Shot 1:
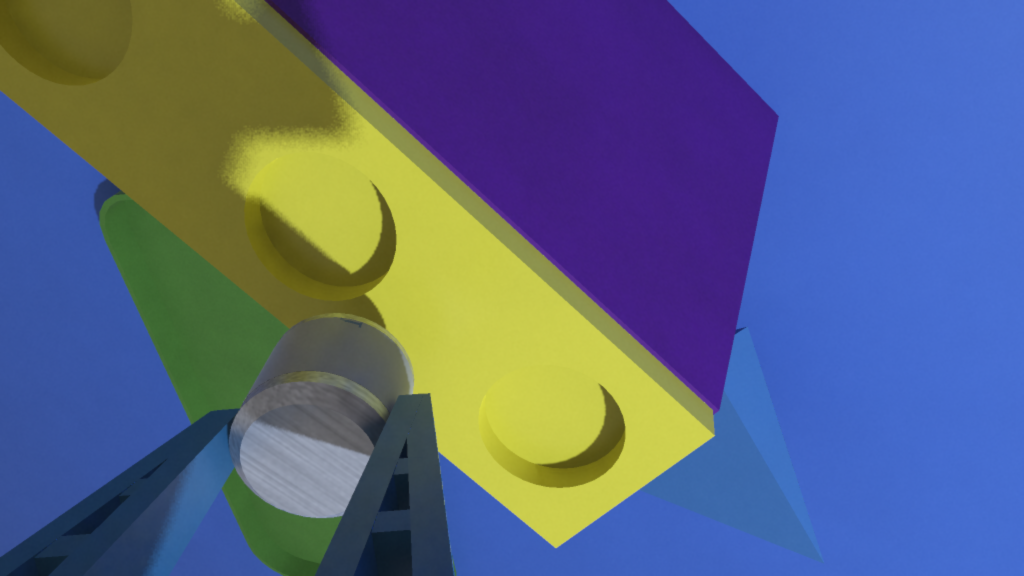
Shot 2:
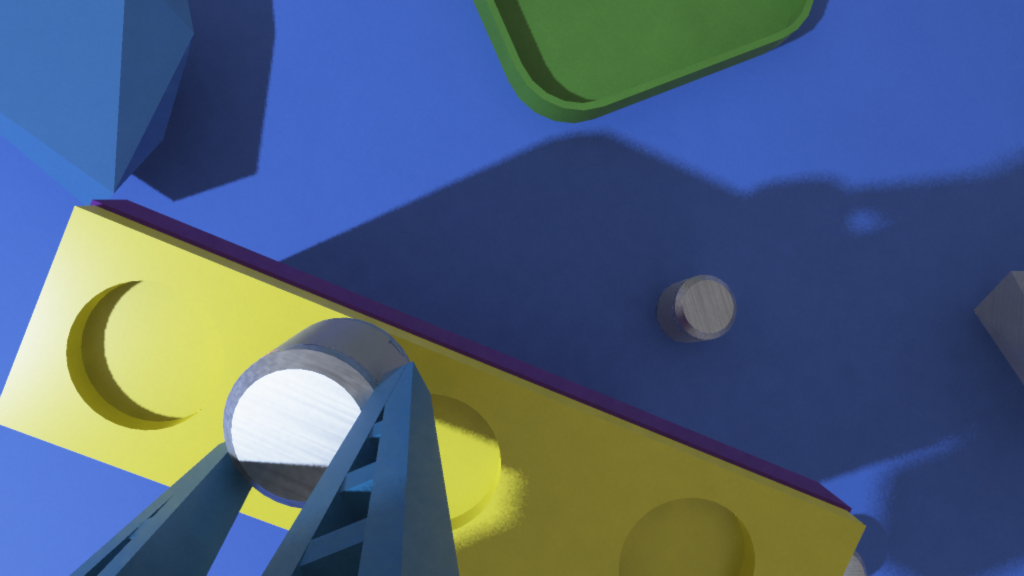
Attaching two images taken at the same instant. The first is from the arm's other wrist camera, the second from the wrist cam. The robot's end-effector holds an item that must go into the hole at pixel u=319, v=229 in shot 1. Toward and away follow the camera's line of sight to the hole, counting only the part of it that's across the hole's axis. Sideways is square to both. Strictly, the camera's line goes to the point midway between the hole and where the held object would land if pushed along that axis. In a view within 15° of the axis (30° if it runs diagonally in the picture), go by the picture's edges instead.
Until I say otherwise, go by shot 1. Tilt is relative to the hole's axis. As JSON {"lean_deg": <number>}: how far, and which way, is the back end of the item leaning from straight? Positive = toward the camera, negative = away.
{"lean_deg": 7}
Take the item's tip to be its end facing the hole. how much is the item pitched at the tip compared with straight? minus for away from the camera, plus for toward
-7°
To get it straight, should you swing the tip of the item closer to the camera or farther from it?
closer
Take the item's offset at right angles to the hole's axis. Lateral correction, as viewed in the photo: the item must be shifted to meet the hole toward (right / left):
Left
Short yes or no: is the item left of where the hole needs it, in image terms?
No
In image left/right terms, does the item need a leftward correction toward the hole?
Yes
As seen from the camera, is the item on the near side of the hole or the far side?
far
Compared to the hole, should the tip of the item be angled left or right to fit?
Right.
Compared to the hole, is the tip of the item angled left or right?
Left.
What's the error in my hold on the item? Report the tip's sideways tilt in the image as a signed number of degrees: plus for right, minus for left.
-7°
